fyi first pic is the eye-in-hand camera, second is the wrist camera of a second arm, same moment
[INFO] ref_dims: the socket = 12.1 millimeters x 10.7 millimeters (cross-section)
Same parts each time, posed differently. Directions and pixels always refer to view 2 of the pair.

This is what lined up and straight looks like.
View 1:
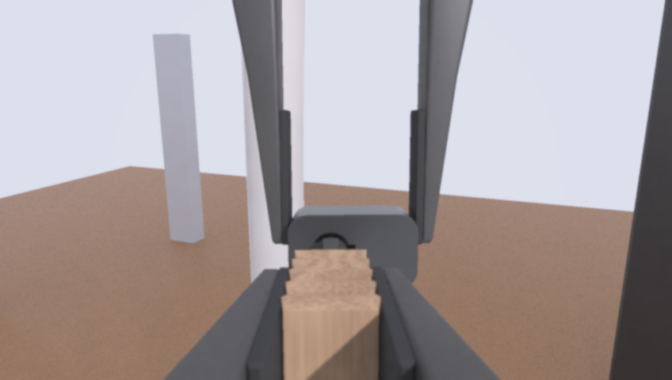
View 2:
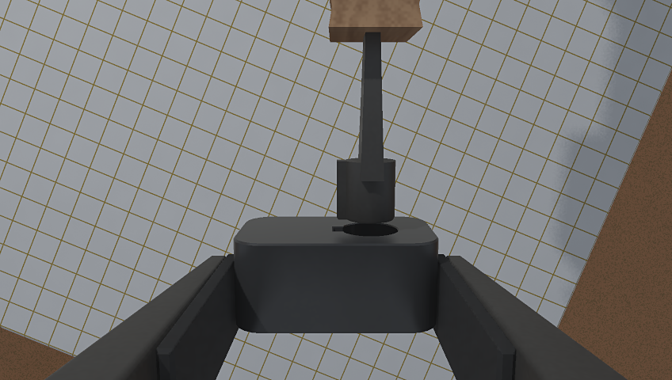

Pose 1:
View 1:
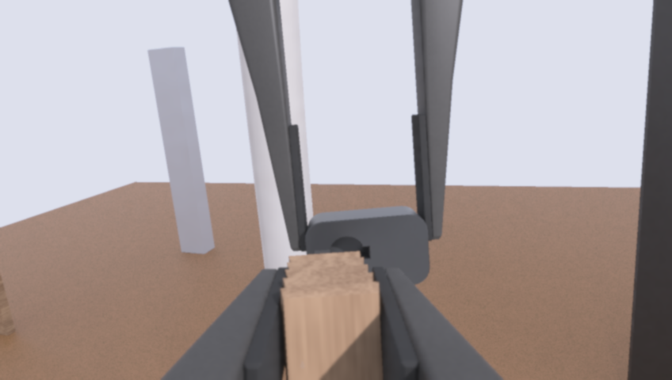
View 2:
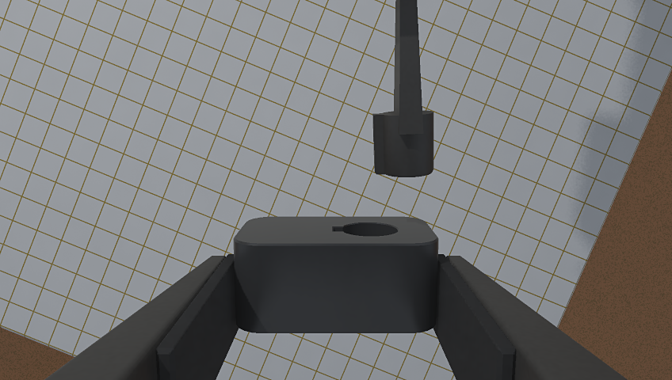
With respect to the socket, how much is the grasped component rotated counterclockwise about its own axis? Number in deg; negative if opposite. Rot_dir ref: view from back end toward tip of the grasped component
-2
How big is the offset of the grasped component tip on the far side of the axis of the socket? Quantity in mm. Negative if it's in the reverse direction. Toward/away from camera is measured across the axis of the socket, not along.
1.0
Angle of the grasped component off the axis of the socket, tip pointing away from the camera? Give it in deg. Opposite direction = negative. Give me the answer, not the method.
5
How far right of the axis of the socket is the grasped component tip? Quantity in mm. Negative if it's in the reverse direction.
7.0
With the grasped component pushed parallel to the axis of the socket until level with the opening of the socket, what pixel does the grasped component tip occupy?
(406, 228)

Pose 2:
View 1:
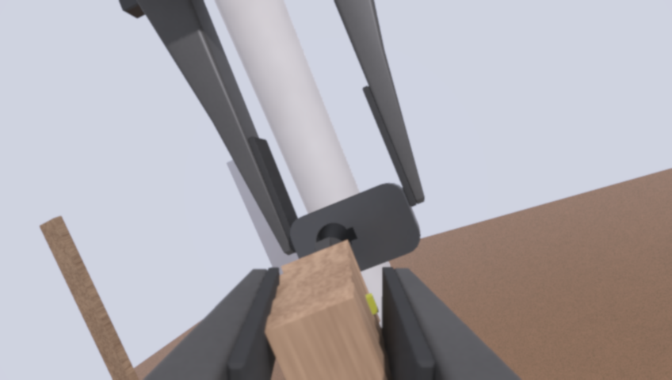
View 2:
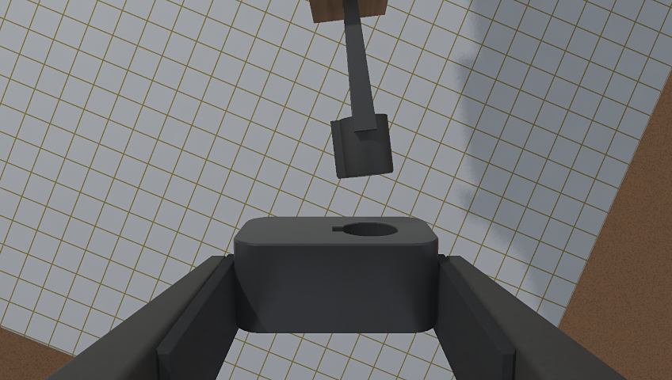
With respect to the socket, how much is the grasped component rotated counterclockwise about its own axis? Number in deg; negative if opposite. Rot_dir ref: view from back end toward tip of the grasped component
-1
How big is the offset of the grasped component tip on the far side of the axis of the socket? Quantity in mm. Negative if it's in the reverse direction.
2.3
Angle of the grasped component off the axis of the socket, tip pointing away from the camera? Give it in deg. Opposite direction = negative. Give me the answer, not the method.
-9
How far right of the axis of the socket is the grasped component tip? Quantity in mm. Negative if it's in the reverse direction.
-0.1
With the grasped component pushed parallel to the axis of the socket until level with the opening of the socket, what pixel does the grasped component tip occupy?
(368, 226)
